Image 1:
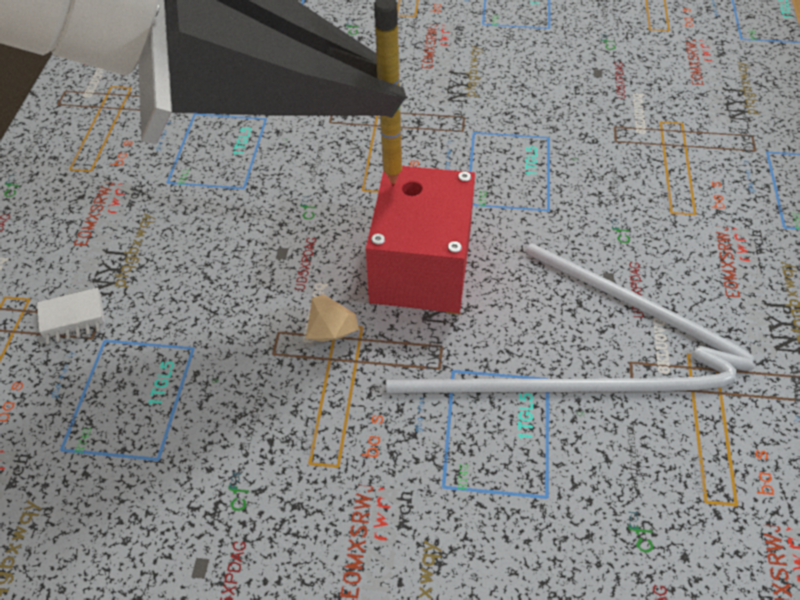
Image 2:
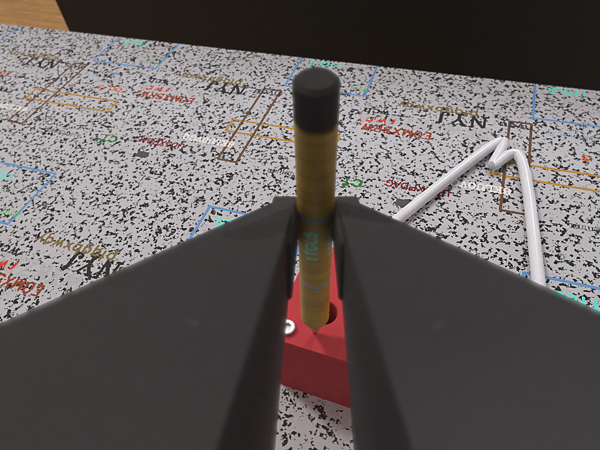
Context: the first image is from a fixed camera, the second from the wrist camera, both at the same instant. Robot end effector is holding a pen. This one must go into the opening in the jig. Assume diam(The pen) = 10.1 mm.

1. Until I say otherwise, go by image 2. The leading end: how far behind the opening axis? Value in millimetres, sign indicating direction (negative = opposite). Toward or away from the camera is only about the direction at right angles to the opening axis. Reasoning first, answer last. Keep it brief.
Image 2: leading end at x=314, y=333, opening at x=323, y=312
Image 1: leading end at x=393, y=186, opening at x=411, y=188
Let g be the gap along the axis, d the offset away from image 2's camera, and s the offset to the right in image 2
s ≈ -4.2 mm
In image 2 it looks -7.7 mm out along the axis: 0.51 g + 0.86 d + 0.02 s = -7.7
In image 1 it looks 1.2 mm out along the axis: 0.71 g + 0.2 d - 0.67 s = 1.2
Solving: g = 0.3 mm, d = -9.0 mm
Answer: -9.0

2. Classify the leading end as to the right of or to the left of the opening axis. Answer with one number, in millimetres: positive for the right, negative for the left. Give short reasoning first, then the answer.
Leading end at x=314, y=333, opening at x=323, y=312
Gap along the axis ≈ 0.2 mm
Pushed straight in, it lands at x=314, y=333
Its miss has a component of 10.7 px to the left
Scale that way ≈ 2.56 px/mm
Offset = 10.7 / 2.56 = 4.2 mm
Answer: -4.2

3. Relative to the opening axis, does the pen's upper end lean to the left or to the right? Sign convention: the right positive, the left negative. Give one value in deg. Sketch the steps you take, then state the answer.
Leading end at x=314, y=333
50 mm back along its center line: x=315, y=256
If it were straight, that would be at x=306, y=253
The difference has a component of 8.5 px to the right
At about 3.26 px/mm, that's 8.5 / 3.26 = 2.6 mm
Its upper end leans asin(2.6 / 50) = 3° that way, so its leading end points to the left
Answer: 3

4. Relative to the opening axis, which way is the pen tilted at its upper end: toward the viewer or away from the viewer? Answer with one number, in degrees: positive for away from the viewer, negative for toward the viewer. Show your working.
Leading end at x=314, y=333
50 mm back along its center line: x=315, y=256
If it were straight, that would be at x=306, y=253
The difference has a component of 3.7 px toward the viewer
At about 2.58 px/mm, that's 3.7 / 2.58 = 1.4 mm
Its upper end leans asin(1.4 / 50) = 2° that way, so its leading end points away from the viewer
Answer: -2

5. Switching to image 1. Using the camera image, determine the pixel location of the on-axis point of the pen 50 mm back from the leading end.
x=390, y=114

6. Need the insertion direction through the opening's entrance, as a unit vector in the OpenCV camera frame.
[0.01, 0.62, 0.79]

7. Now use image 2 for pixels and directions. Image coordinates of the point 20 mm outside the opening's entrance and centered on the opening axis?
x=321, y=283

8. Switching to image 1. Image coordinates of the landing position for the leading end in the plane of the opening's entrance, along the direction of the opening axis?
x=393, y=186

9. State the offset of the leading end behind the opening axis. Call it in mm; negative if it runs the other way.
1.7

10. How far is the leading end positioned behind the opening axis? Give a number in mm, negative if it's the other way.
1.7

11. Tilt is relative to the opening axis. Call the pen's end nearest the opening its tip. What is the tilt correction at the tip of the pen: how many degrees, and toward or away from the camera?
3° toward the camera

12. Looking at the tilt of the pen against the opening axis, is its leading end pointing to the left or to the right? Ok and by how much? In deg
Right, 1 deg

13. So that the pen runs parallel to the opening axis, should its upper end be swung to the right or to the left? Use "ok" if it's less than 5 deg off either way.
ok
